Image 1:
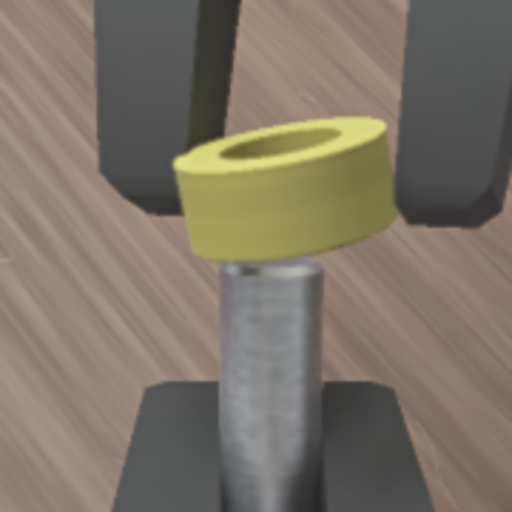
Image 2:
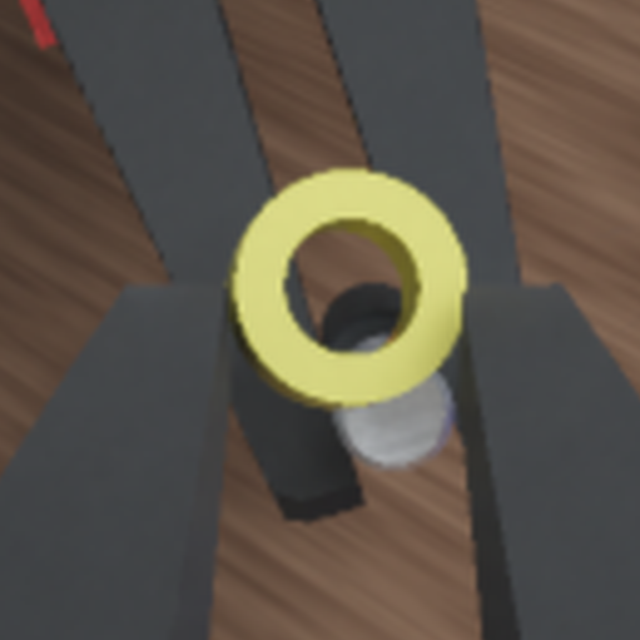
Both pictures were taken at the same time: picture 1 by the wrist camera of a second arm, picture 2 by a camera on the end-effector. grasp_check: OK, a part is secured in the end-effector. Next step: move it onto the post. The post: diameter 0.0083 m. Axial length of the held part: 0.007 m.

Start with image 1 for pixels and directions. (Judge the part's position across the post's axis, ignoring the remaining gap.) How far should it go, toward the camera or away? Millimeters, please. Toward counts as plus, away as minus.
-8.9 mm
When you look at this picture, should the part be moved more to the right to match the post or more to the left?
left
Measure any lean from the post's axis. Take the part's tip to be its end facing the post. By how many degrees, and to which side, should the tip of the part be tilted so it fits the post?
11° to the left
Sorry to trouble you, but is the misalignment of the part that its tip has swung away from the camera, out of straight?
Yes
